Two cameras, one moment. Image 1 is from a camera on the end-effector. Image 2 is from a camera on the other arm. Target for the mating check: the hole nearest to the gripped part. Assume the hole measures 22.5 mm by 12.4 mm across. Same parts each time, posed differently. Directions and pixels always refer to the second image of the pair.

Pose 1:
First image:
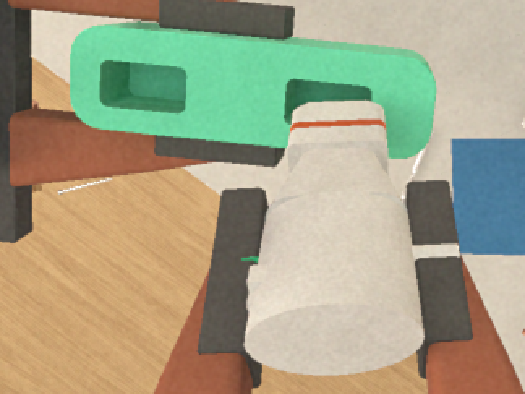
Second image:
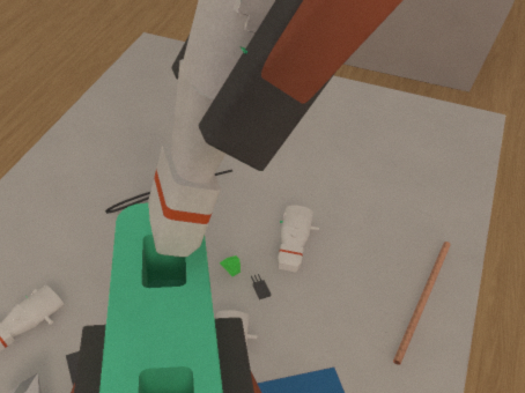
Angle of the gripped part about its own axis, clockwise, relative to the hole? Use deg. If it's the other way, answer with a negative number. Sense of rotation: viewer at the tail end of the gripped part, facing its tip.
-7
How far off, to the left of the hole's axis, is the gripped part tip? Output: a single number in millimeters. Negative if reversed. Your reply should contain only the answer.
-1.9
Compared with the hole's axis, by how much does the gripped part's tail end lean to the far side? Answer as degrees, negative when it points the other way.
5
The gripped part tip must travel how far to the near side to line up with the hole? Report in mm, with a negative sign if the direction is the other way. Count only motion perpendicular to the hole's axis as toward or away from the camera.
3.6
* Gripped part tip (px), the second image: (168, 237)
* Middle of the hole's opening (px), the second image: (163, 259)

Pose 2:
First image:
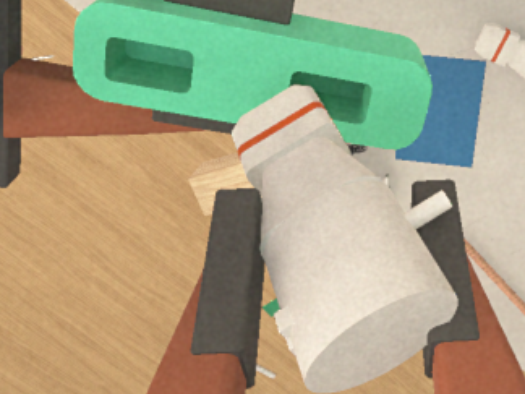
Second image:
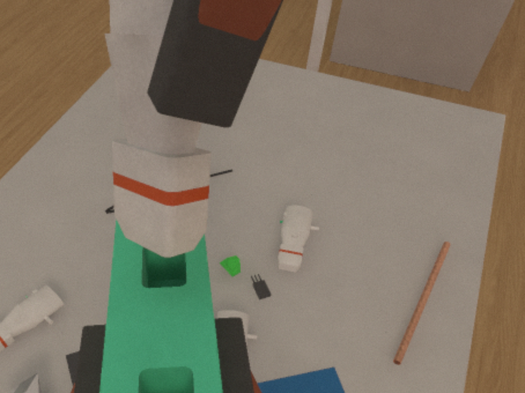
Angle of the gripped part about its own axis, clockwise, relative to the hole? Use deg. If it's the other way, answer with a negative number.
-39
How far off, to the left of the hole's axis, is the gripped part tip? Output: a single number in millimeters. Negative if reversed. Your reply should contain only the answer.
0.9
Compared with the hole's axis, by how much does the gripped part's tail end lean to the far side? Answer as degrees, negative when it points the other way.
18
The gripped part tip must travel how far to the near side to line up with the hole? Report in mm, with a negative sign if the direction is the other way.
-13.2
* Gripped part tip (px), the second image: (158, 242)
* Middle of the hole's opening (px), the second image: (163, 259)

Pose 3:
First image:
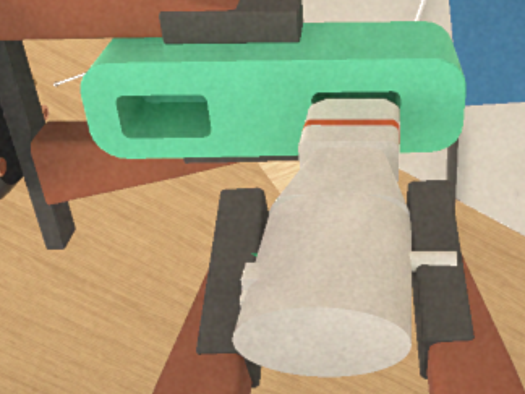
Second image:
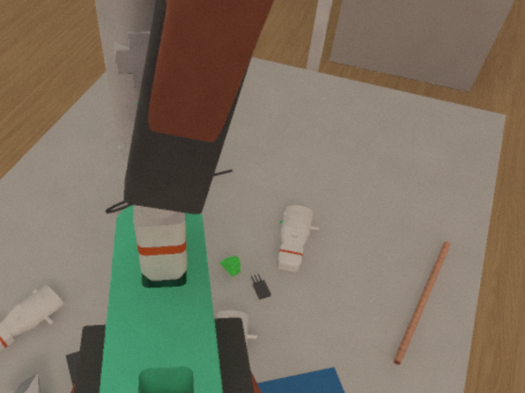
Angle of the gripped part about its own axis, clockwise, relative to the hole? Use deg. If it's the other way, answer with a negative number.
-1
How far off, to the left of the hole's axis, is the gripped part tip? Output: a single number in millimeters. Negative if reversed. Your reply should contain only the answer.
-0.1
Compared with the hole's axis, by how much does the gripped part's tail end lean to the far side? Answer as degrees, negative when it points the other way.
-5
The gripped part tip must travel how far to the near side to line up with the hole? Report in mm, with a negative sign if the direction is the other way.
0.0
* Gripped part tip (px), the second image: (163, 256)
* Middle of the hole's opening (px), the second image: (163, 259)
